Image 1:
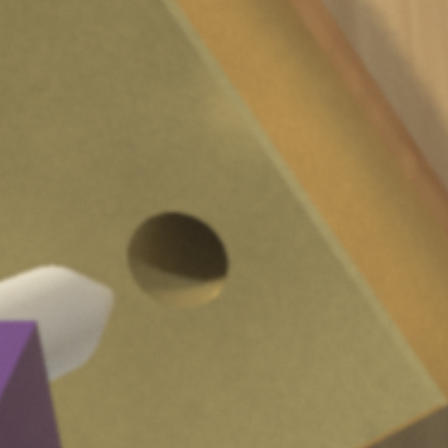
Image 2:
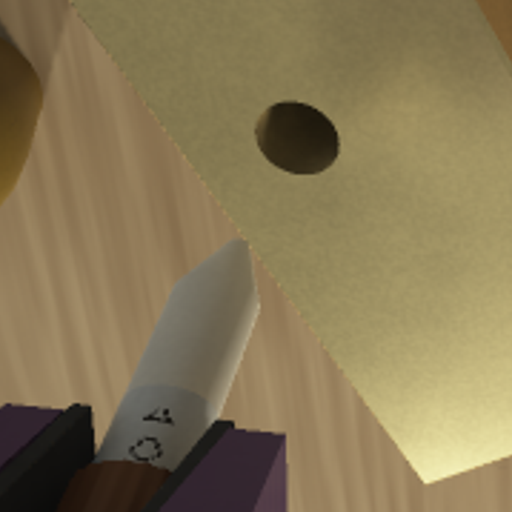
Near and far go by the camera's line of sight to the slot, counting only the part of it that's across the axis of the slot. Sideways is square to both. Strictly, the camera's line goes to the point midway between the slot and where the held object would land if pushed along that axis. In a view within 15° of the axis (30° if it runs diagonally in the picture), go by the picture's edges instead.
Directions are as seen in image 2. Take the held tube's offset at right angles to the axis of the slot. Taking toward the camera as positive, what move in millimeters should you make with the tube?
4 mm

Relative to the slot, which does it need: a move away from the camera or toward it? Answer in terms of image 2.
toward

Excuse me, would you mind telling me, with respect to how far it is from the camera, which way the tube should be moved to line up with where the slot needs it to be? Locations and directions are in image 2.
Nearer the camera

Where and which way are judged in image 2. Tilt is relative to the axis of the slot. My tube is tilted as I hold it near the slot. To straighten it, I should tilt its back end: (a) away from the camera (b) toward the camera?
b

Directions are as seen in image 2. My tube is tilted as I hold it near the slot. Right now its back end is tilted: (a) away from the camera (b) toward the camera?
a

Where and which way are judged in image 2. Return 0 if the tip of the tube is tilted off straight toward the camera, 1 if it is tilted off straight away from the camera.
0

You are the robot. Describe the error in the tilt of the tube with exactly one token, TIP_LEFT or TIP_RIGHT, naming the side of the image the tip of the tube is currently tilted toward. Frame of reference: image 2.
TIP_LEFT
